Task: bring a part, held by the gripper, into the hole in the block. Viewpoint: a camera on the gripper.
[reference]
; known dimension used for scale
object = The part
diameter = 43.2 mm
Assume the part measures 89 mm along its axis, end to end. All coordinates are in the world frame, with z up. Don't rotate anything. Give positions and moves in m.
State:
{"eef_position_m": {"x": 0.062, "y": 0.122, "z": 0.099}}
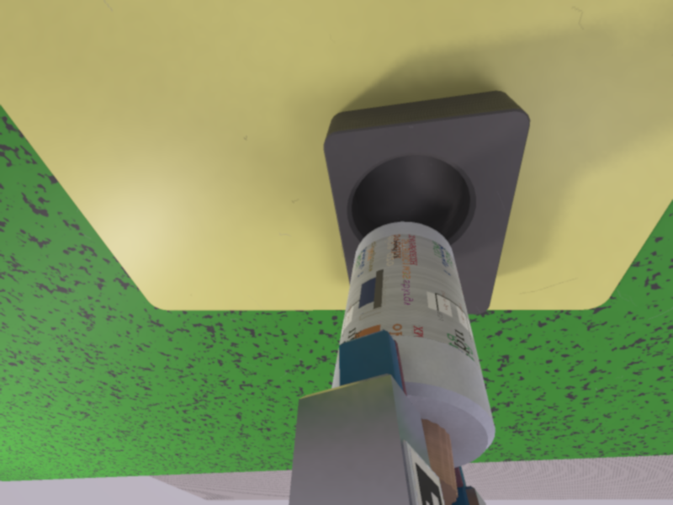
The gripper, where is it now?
{"x": 0.062, "y": 0.122, "z": 0.099}
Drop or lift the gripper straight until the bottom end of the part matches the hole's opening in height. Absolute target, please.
{"x": 0.062, "y": 0.122, "z": 0.086}
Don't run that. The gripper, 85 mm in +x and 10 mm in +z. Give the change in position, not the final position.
{"x": 0.085, "y": 0.000, "z": 0.010}
